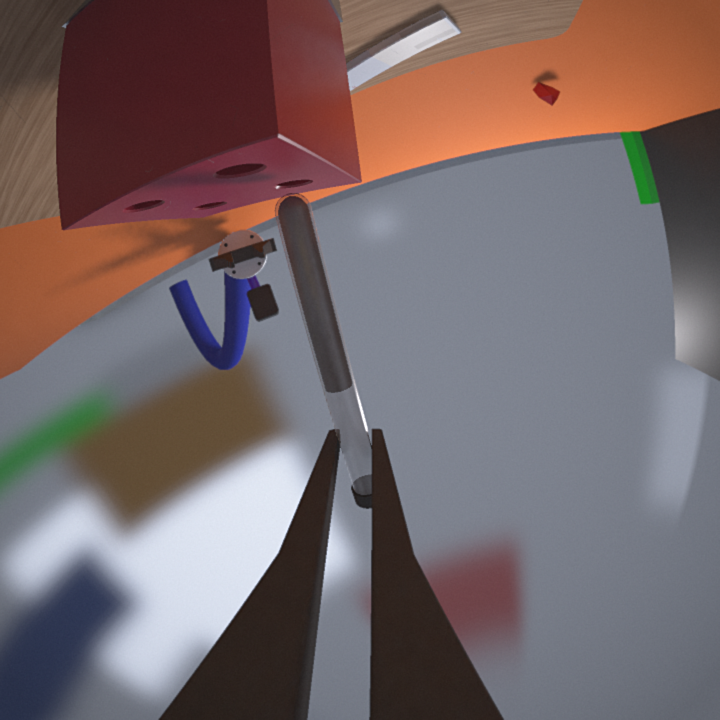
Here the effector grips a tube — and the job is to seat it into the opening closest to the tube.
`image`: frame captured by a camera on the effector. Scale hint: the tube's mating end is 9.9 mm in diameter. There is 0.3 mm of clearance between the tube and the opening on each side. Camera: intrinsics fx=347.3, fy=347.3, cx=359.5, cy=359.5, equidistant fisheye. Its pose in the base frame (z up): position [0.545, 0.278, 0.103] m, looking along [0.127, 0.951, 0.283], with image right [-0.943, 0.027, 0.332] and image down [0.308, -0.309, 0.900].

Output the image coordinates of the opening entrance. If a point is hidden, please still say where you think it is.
(293, 184)
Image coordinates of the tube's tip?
(288, 193)
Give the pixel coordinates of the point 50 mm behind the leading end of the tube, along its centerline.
(333, 364)
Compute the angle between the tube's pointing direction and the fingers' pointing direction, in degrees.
91 degrees
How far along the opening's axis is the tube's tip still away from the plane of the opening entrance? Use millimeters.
4.1 mm
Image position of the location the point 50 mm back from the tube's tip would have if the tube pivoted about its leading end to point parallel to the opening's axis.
(315, 368)
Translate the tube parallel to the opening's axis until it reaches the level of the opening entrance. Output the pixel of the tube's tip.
(287, 179)
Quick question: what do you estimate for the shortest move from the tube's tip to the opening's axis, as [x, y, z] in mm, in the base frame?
[0.0, 8.8, -0.4]
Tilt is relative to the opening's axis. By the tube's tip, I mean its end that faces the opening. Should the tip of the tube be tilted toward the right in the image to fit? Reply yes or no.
yes
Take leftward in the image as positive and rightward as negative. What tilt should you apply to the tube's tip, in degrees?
-6°
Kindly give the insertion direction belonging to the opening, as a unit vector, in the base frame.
[-0.22, -0.04, -0.97]
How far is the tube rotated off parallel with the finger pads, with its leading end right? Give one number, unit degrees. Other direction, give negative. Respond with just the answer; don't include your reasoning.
-11
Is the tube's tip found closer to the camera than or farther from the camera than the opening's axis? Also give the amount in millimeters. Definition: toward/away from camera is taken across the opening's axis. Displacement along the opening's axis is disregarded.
Closer, 8.7 mm
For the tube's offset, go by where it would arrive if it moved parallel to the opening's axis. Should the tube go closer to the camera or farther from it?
Farther
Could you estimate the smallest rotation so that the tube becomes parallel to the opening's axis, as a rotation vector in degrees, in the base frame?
[1, 6, 0]
